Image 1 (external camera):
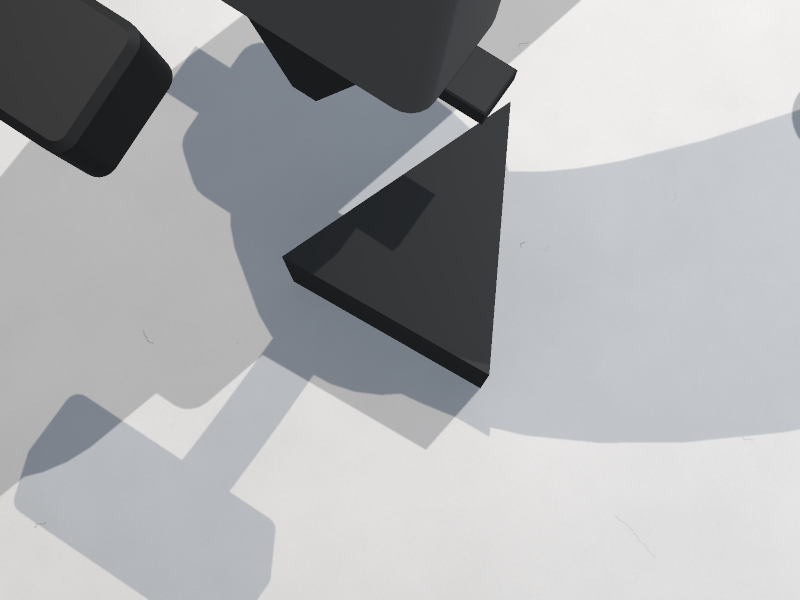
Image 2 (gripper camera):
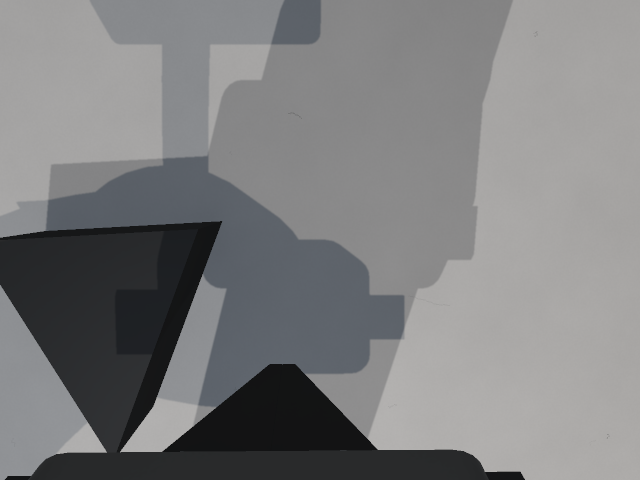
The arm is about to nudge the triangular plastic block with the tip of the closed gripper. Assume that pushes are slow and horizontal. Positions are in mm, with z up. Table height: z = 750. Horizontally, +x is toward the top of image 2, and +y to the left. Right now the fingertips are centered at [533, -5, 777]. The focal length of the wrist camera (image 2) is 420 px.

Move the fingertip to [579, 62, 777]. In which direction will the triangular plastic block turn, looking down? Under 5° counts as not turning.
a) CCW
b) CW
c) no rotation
a

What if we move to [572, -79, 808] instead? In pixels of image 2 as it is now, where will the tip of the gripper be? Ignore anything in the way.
[543, 280]

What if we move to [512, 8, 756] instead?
[254, 397]

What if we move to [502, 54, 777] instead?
[120, 454]

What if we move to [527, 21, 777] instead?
[210, 387]

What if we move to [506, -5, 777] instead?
[283, 443]
